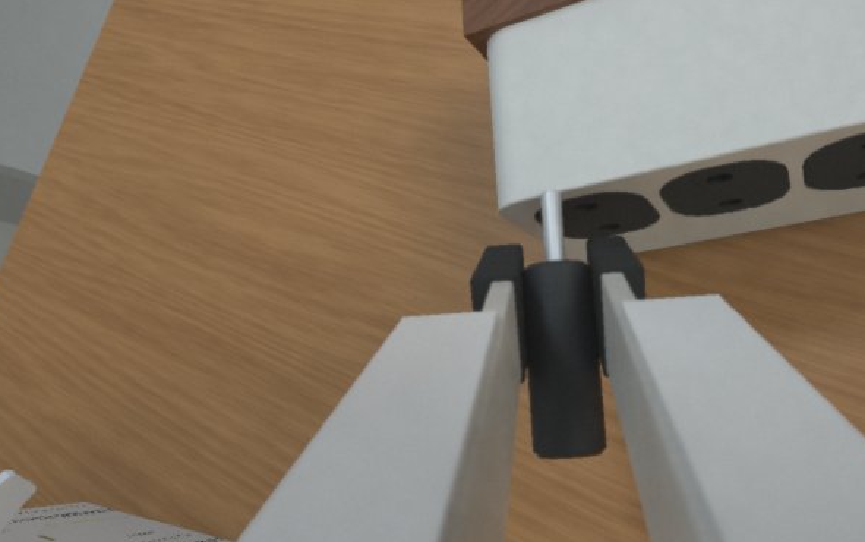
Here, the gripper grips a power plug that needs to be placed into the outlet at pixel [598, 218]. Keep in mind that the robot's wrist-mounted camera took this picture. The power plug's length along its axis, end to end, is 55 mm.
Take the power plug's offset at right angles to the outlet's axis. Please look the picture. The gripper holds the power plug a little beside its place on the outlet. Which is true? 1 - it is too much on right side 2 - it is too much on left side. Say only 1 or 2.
2

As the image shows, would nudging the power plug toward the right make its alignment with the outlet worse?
No

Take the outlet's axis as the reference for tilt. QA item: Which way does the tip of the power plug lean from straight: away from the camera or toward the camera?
The tip leans 4° toward the camera.

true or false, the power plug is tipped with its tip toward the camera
true

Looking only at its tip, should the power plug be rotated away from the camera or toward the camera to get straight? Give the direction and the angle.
Away from the camera, 4°

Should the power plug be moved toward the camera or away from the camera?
away from the camera
